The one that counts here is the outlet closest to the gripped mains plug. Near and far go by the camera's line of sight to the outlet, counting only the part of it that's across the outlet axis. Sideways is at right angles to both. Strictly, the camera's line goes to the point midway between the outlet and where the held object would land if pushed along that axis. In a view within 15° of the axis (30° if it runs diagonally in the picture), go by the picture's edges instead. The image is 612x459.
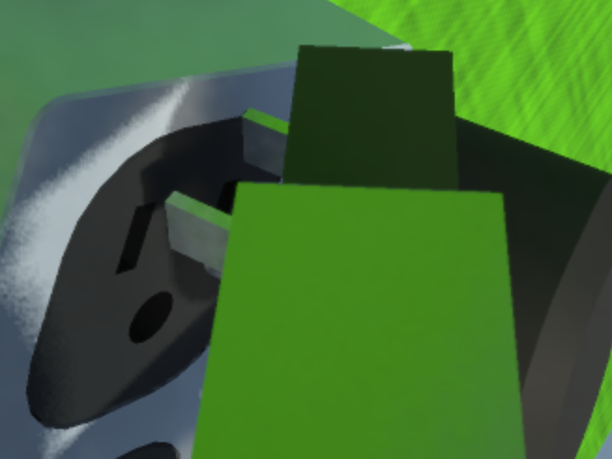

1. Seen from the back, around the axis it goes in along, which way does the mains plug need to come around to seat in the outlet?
Clockwise
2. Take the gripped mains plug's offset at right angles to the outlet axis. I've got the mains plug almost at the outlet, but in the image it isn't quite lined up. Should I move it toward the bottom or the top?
bottom
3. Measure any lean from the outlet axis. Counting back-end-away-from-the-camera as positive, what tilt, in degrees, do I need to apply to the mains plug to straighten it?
-5.6 degrees
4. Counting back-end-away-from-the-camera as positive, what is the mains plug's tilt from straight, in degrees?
5.6 degrees
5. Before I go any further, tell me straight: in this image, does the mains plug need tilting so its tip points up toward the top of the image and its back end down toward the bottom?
Yes
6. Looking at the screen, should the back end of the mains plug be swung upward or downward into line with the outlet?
downward
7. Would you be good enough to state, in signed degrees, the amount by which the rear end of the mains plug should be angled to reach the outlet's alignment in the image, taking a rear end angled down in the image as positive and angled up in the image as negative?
+10.5°
